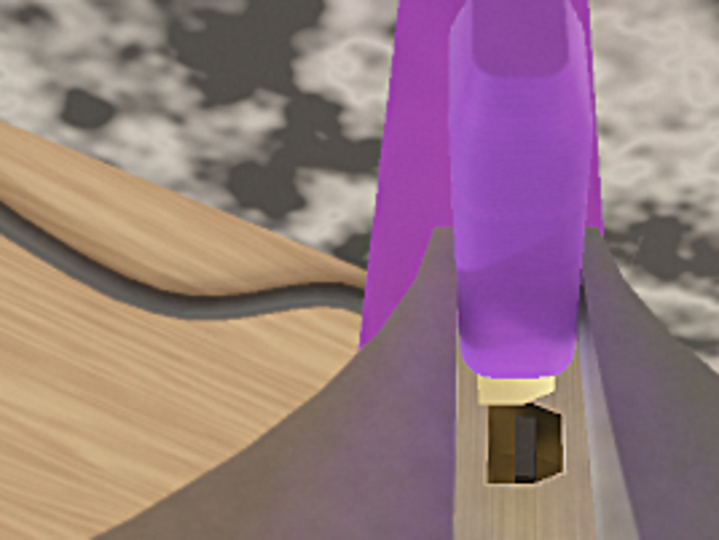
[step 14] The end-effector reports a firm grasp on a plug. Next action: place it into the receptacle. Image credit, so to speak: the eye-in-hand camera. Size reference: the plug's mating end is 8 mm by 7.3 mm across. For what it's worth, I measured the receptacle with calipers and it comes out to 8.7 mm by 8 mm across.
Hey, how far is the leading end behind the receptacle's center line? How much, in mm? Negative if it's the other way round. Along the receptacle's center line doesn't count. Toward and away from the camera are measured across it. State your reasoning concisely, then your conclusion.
Leading end at (515,364), receptacle at (525,442)
Gap along the axis ≈ 15.8 mm
Pushed straight in, it lands at (518,441)
Its miss has a component of 1.4 px away from the viewer
Scale that way ≈ 9.23 px/mm
Offset = 1.4 / 9.23 = 0.2 mm
Answer: 0.2
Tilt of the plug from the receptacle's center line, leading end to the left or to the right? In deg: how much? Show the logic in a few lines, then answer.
Leading end at (515,364)
50 mm back along its center line: (519,29)
If it were straight, that would be at (501,4)
The difference has a component of 17.5 px to the right
At about 13.97 px/mm, that's 17.5 / 13.97 = 1.3 mm
Its back end leans asin(1.3 / 50) = 1° that way, so its leading end points to the left
Answer: left, 1 degree
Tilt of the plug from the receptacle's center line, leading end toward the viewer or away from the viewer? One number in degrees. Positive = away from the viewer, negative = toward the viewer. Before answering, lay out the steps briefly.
If it were straight, the plug would be seen about 29° from end-on
It's seen about 26° from end-on
Its back end leans 29 - 26 = 3° toward the viewer, so its leading end points away from the viewer
Answer: 3
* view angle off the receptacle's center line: 26 degrees
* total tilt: 3 degrees
